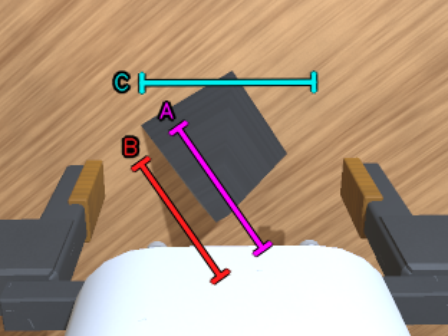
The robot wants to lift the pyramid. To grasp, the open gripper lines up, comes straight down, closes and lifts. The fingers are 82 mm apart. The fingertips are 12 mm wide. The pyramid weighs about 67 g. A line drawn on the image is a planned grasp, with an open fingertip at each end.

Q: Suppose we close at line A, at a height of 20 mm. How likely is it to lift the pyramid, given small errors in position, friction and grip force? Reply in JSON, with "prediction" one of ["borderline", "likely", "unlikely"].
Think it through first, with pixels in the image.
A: Open fingertips: (178, 128) and (262, 248)
Way in: clear.
The fingers overlap it by 42 mm from their tips.
Width at the pads: 39 mm
Once gripped, the pads press on it about 20° from head-on.
Weight: about 67 g
Center of mass: (215, 156), 6 mm horizontally from the middle of where it's gripped
The pads can hold that.
Answer: {"prediction": "likely"}
